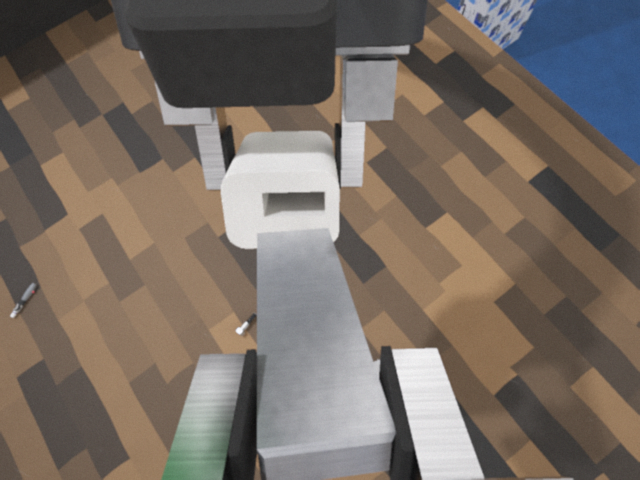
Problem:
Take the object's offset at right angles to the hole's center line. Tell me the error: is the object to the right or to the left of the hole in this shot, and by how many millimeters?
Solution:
To the right, 1 millimeter
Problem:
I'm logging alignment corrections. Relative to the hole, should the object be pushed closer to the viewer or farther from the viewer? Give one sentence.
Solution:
It should be pushed closer to the viewer.
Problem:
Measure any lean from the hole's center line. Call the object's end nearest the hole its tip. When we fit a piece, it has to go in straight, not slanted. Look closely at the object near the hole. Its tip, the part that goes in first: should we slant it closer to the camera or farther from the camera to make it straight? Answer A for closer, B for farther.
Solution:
A
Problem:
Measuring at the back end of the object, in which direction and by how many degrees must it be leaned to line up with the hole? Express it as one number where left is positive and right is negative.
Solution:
+6°
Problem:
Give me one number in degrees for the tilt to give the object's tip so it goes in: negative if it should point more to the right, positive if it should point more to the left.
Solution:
-6°
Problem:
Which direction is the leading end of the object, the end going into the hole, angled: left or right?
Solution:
left
